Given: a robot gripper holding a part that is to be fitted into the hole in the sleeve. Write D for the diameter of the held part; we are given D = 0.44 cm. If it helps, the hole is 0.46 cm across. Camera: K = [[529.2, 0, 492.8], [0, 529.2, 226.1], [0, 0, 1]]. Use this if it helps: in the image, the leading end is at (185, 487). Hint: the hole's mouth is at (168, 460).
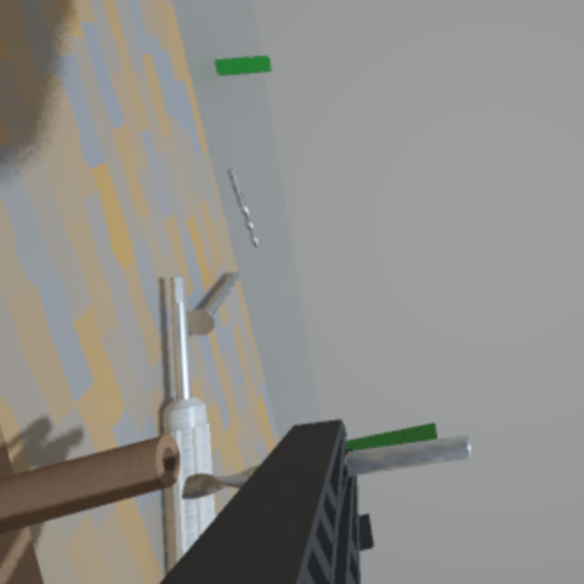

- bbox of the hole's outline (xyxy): [162, 447, 174, 473]
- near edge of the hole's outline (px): (162, 461)
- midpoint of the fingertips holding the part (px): (326, 444)
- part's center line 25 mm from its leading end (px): (325, 467)
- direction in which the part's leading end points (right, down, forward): [-0.99, 0.09, -0.13]
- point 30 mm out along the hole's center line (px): (335, 415)
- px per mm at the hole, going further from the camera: 2.7
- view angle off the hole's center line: 66°
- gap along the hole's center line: 0.0015 m
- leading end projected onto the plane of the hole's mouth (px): (177, 489)
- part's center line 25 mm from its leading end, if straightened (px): (323, 449)
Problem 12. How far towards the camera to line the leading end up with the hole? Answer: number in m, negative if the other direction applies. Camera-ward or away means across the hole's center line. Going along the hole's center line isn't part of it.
0.0023
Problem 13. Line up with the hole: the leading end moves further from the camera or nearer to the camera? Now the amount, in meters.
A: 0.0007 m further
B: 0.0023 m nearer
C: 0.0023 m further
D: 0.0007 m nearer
B
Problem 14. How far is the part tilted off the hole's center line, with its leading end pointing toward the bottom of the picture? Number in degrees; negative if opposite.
-8
